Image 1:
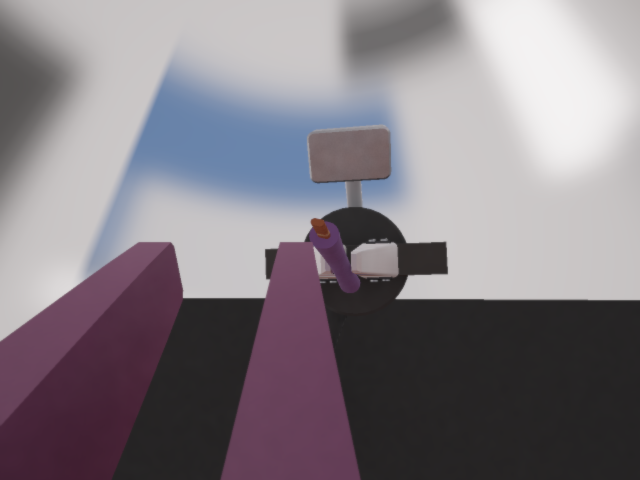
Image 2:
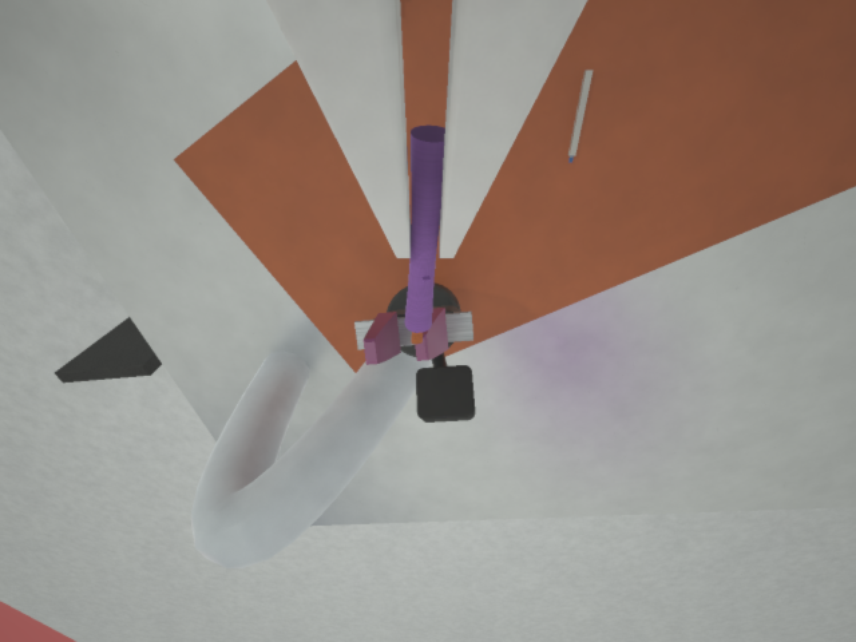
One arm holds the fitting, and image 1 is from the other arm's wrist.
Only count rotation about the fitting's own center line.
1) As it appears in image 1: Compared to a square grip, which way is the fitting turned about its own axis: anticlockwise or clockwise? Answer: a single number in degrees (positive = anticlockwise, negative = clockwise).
-16.5

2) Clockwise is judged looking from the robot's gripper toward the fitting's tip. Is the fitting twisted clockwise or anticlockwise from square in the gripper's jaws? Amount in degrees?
Anticlockwise, 16.5°

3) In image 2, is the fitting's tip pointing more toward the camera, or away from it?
Away

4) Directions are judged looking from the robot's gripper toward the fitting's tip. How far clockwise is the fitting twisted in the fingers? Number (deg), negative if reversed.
-16.5

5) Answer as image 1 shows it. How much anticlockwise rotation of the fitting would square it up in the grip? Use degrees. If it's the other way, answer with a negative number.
16.5
